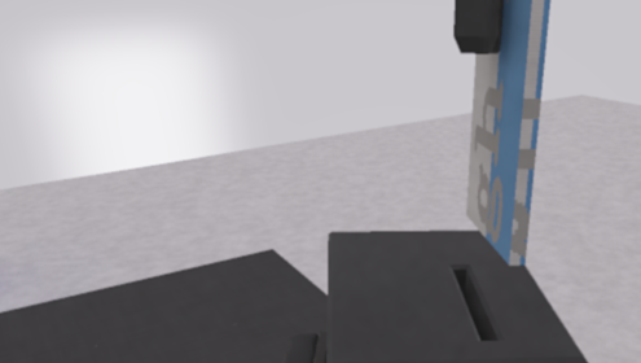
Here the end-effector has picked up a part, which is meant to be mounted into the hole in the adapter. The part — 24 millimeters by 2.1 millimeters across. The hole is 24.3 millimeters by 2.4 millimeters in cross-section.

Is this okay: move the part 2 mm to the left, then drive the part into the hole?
No. Tilt the part's back end 4° nearer to the camera, pivoting on its leading end. Turn it 3° clockwise, as seen from its back end. Then make that move, and push it straight in.
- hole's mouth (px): (473, 298)
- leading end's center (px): (492, 238)
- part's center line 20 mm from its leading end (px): (503, 91)
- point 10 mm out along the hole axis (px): (478, 234)
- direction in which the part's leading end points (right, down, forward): [-0.02, 0.92, 0.39]
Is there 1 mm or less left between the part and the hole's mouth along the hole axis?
no
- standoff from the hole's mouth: 9 mm
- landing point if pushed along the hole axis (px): (486, 298)
